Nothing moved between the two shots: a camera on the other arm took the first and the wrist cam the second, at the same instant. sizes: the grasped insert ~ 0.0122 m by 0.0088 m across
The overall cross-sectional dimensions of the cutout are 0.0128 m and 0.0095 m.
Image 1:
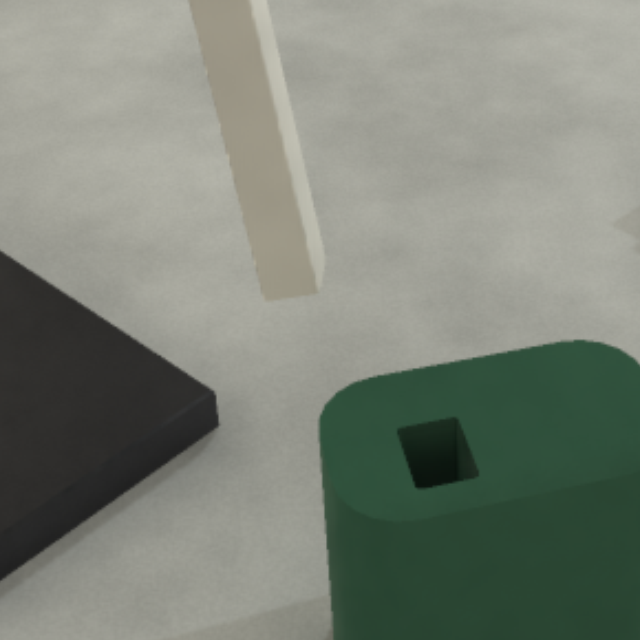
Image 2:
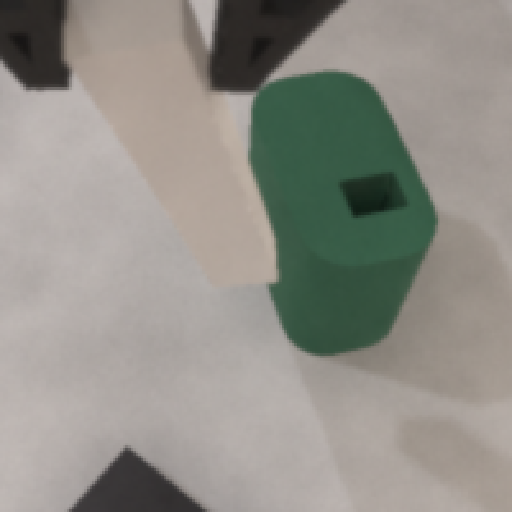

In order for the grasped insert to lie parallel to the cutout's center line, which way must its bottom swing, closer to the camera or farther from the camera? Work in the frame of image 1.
farther

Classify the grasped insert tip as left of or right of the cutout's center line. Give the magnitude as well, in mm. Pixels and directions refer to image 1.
20.2 mm left

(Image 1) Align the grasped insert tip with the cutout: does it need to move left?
no

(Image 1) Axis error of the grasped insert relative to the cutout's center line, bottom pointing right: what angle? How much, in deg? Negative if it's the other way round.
+9

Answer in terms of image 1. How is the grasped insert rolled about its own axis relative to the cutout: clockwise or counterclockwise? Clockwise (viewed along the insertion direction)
clockwise

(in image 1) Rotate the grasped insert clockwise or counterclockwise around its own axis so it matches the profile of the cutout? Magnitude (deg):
14° counterclockwise

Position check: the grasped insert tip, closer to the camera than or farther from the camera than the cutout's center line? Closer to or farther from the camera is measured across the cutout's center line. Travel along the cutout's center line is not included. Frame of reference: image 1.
farther

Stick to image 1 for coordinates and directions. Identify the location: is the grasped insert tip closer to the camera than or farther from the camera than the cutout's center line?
farther
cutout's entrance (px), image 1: (437, 452)
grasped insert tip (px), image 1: (295, 279)
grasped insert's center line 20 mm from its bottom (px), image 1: (268, 165)
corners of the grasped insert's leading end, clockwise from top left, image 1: (273, 267), (326, 258), (319, 293), (263, 302)
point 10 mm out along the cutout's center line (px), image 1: (436, 400)
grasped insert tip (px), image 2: (243, 262)
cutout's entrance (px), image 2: (373, 193)
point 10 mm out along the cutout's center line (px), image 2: (381, 166)
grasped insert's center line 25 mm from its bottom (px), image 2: (219, 210)
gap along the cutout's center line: 9.9 mm
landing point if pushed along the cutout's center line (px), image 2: (242, 287)
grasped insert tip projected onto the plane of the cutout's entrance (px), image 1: (299, 328)
